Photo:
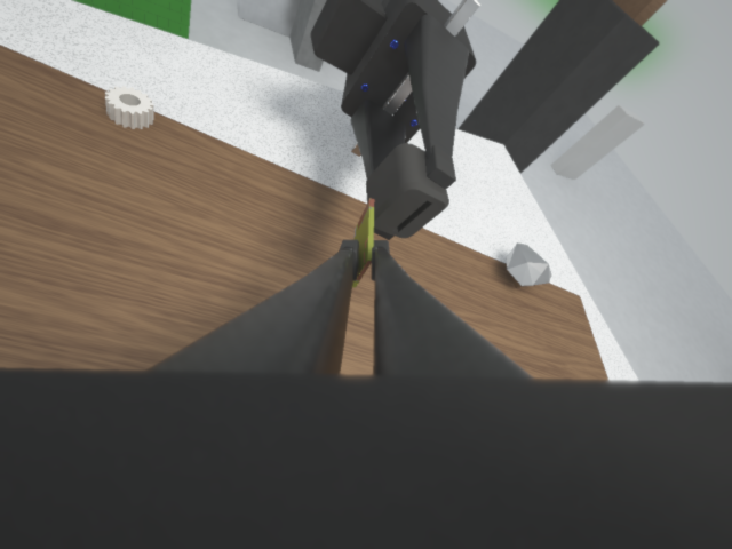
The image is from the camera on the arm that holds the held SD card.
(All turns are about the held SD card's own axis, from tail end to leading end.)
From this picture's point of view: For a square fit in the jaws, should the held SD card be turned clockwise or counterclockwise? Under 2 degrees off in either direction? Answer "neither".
Counterclockwise
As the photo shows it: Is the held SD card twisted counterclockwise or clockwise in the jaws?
Clockwise
